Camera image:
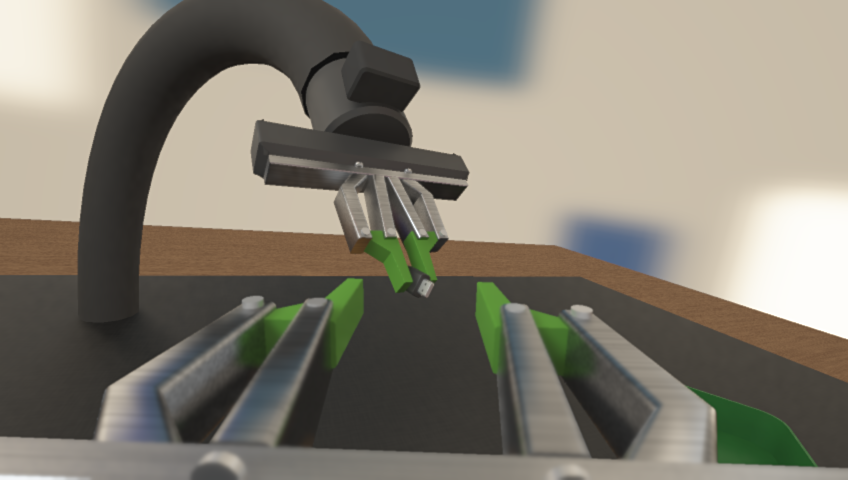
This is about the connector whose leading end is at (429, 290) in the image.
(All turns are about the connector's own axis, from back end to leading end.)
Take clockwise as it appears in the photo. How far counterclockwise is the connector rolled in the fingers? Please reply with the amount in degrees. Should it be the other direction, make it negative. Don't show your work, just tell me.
-24
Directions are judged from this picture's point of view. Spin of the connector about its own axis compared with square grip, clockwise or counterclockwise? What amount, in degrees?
24° clockwise
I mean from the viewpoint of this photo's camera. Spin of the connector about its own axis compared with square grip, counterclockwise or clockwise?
clockwise
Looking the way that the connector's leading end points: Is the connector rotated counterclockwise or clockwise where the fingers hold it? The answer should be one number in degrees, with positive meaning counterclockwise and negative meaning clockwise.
+24
